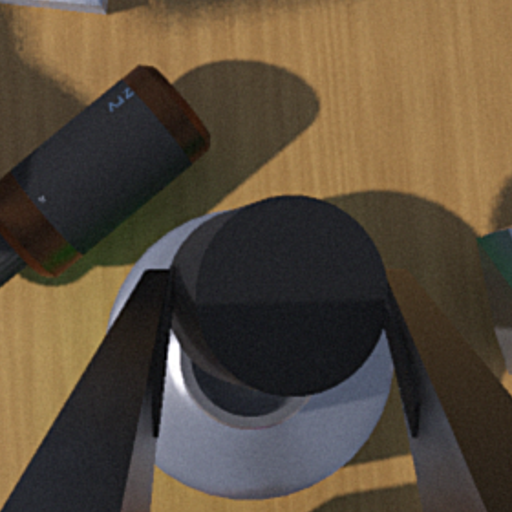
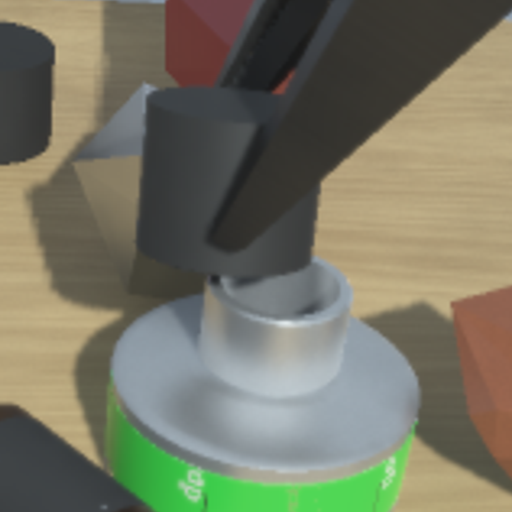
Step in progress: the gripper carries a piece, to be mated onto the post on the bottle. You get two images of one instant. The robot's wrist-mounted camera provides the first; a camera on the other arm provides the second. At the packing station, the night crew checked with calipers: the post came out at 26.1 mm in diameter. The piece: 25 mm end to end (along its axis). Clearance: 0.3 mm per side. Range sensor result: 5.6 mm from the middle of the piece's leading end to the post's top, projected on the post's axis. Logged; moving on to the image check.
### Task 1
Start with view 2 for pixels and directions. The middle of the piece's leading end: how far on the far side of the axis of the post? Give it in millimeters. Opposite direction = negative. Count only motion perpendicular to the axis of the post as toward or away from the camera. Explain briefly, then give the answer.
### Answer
Leading end at (223, 251), post at (280, 282)
Gap along the axis ≈ 5.6 mm
Pushed straight on, it lands at (219, 279)
Its miss has a component of 4.7 px to the near side
Scale that way ≈ 2.94 px/mm
Offset = 4.7 / 2.94 = 1.6 mm
Answer: -1.6

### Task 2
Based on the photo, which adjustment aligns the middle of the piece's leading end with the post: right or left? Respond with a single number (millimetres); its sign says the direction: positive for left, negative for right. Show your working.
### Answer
Leading end at (223, 251), post at (280, 282)
Gap along the axis ≈ 5.6 mm
Pushed straight on, it lands at (219, 279)
Its miss has a component of 60.5 px left
Scale that way ≈ 5.68 px/mm
Offset = 60.5 / 5.68 = 10.7 mm
Answer: -10.7

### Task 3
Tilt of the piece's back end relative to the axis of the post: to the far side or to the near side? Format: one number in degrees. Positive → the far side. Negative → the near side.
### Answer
+14
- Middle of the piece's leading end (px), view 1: (251, 295)
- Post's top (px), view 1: (250, 356)
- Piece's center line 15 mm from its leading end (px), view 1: (275, 295)
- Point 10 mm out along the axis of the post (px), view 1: (251, 359)
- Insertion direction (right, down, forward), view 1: [0.00, 0.11, 0.99]
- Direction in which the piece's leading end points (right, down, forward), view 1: [-0.25, 0.09, 0.96]
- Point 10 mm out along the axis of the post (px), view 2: (288, 233)
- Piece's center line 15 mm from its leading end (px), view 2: (232, 165)
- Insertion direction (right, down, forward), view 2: [-0.10, 0.79, 0.61]
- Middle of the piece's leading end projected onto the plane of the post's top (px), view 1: (251, 296)

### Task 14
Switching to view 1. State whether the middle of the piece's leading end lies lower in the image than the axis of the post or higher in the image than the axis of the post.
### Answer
Higher

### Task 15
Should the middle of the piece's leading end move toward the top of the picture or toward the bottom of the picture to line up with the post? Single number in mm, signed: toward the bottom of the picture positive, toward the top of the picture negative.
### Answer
+10.8
